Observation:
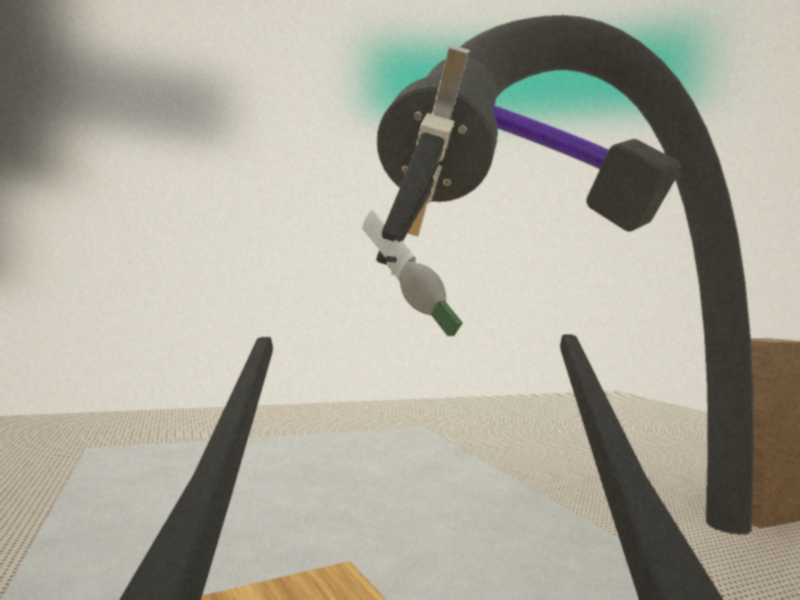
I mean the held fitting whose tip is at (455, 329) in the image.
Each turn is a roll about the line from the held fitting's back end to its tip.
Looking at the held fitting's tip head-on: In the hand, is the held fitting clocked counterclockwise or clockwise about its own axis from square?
clockwise

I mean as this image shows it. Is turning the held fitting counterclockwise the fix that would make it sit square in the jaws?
yes
